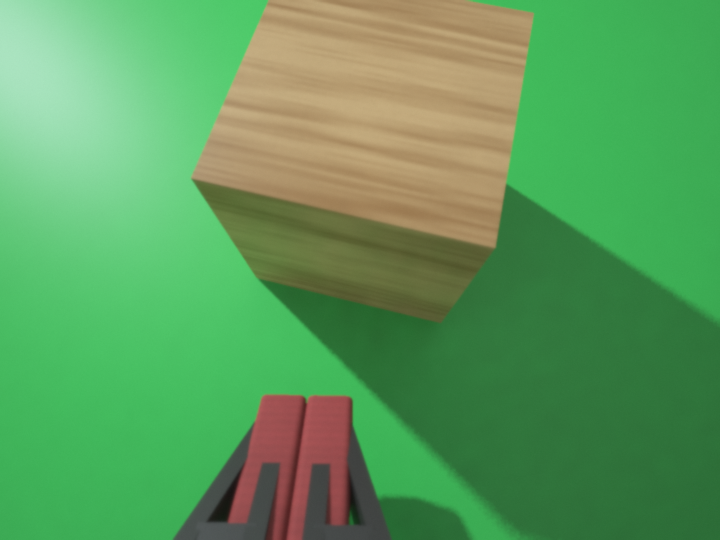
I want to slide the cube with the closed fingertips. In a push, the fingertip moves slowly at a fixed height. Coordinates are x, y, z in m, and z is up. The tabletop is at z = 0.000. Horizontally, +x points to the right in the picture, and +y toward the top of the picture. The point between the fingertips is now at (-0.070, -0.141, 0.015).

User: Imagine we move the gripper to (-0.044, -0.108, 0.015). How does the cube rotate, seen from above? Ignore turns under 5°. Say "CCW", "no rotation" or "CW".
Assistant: CCW

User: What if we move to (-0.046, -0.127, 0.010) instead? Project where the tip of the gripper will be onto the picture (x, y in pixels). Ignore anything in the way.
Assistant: (427, 342)

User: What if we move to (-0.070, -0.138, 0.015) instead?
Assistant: (308, 398)
